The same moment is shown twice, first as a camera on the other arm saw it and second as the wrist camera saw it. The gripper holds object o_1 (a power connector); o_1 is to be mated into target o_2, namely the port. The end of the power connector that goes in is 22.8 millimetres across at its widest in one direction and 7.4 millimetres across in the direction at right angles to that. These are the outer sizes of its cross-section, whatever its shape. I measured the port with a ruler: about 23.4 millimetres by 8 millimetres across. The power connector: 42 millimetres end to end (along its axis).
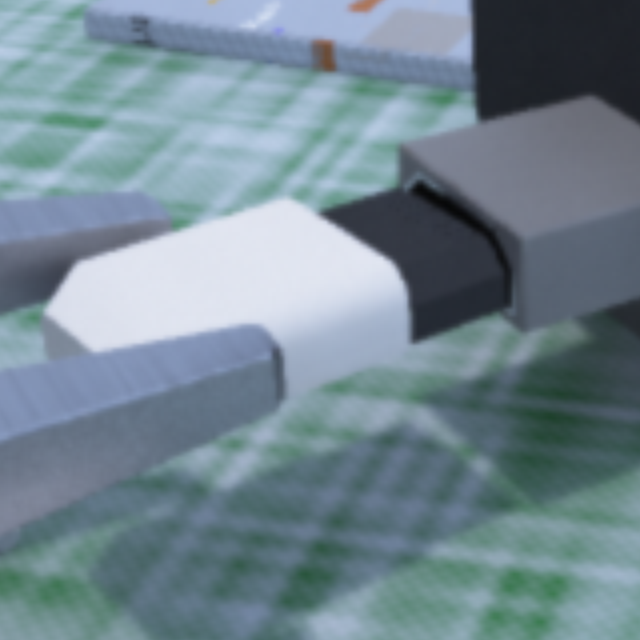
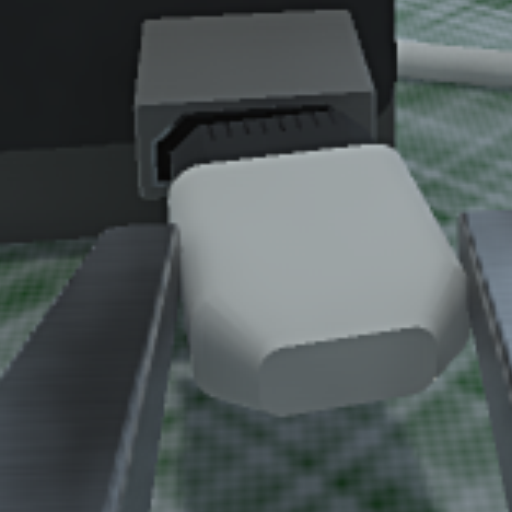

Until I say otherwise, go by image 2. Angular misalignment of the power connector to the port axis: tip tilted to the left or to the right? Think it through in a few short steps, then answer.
Tip at (270, 146)
30 mm back along its center line: (320, 289)
If it were straight, that would be at (287, 293)
The difference has a component of 33.2 px to the right
At about 10.89 px/mm, that's 33.2 / 10.89 = 3.0 mm
Its back end leans asin(3.0 / 30) = 6° that way, so its tip points to the left
Answer: Left
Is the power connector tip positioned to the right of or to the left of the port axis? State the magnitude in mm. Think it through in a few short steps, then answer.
Tip at (270, 146), port at (257, 144)
Gap along the axis ≈ 2.4 mm
Pushed straight in, it lands at (269, 137)
Its miss has a component of 12.4 px to the right
Scale that way ≈ 8.65 px/mm
Offset = 12.4 / 8.65 = 1.4 mm
Answer: 1.4 mm right
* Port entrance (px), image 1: (457, 236)
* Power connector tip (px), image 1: (444, 240)
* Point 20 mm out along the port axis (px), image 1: (290, 283)
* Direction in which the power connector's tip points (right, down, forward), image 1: [0.72, -0.31, 0.63]
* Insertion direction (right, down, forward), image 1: [0.78, -0.27, 0.56]
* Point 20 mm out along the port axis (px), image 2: (266, 233)
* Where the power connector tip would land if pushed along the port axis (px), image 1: (463, 234)
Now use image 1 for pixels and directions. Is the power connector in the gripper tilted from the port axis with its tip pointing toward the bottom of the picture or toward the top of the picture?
Up
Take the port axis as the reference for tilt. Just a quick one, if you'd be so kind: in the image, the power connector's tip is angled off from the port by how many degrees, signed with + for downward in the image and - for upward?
-3°
